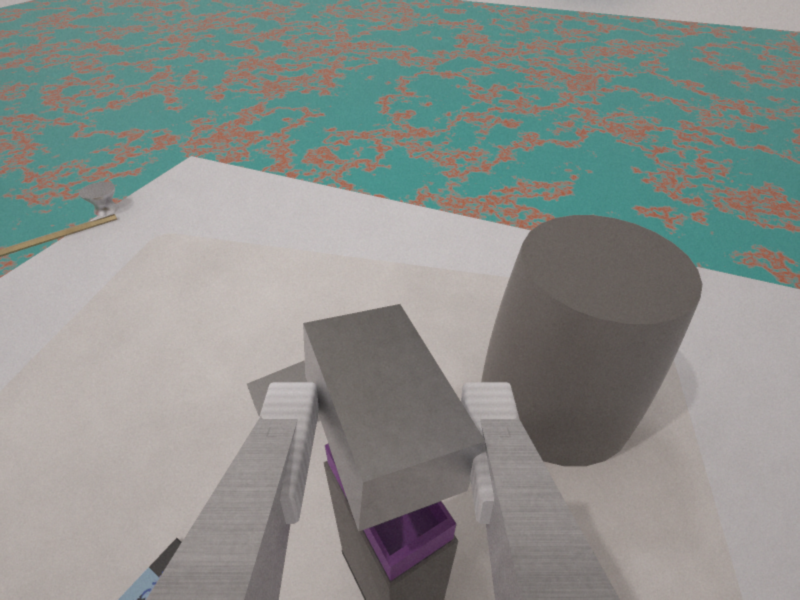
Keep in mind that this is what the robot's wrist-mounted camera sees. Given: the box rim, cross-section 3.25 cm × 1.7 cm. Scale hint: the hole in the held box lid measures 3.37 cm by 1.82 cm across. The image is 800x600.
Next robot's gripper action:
Tilt the held box lid's top 5° left and 3° towards the camera, pivoting on its lower end. Twist it 9° counterclockwise, as seen from its top. Shift the held box lid 1.2 mm right and 2.7 mm towards the camera. Then guide it straight on.
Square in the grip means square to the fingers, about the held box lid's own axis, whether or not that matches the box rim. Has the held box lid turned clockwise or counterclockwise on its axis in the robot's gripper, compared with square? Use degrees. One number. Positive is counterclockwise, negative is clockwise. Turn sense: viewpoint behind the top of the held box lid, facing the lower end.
23
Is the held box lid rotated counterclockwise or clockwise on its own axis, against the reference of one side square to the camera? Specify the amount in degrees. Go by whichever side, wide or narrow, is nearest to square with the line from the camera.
Counterclockwise, 27°
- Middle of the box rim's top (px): x=386, y=481
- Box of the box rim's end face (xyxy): [324, 414, 456, 567]
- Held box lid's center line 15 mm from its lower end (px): x=384, y=383
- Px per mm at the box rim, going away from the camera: 4.1
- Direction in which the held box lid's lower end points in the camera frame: [-0.10, 0.77, 0.64]
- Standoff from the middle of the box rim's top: 18.6 mm
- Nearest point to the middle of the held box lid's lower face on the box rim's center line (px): x=385, y=440
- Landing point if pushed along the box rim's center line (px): x=380, y=471
